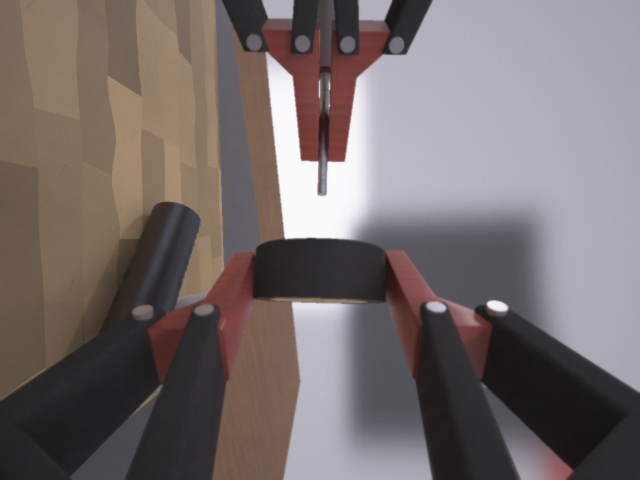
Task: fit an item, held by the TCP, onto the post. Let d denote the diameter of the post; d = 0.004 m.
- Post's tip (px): (322, 194)
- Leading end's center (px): (320, 250)
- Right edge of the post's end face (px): (327, 194)
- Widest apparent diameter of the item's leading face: 129 px
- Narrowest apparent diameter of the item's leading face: 23 px
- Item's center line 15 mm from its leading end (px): (319, 291)
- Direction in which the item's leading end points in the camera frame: [0.03, -0.98, 0.21]
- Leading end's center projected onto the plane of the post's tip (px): (322, 192)
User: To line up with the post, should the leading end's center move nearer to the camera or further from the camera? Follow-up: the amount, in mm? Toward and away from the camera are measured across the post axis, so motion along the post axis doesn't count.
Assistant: Further, 2.1 mm
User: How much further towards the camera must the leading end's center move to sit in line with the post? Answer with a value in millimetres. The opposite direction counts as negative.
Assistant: -2.1
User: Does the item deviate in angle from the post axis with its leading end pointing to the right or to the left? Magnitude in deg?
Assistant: 0 degrees
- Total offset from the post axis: 2.1 mm
